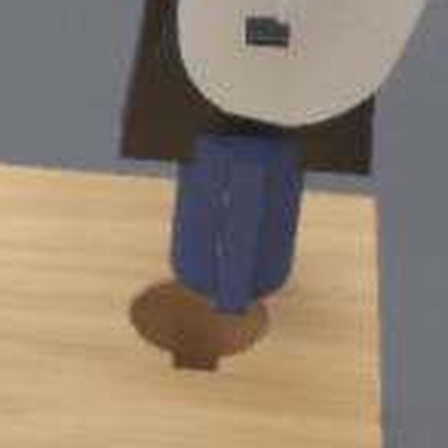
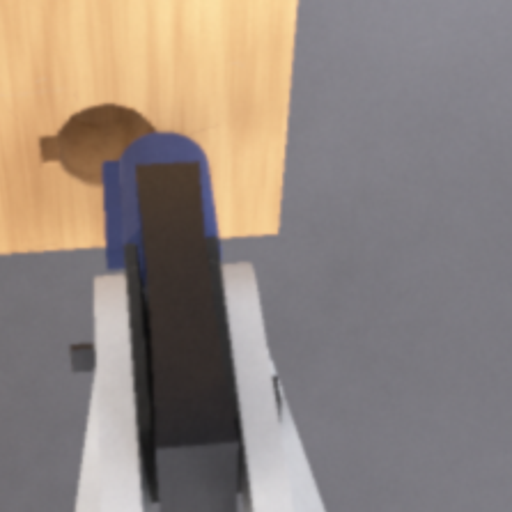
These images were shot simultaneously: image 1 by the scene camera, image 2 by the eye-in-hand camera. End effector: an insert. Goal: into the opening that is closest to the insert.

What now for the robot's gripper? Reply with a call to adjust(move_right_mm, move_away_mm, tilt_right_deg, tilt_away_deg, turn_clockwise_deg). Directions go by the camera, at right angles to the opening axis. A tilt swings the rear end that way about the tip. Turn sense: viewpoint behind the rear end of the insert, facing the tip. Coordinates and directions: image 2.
adjust(-6.2, -3.0, 3, 0, 2)
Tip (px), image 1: [229, 266]
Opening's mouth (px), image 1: [198, 316]
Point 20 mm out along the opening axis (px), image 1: [221, 117]
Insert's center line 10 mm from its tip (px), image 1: [241, 172]
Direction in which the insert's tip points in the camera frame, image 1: [-0.01, 0.76, 0.66]
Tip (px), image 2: [163, 166]
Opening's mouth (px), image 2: [107, 147]
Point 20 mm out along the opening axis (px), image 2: [122, 262]
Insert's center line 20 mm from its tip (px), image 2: [175, 282]
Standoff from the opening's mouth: 0.1 cm
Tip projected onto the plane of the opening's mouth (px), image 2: [162, 160]
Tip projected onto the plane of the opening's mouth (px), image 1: [228, 277]
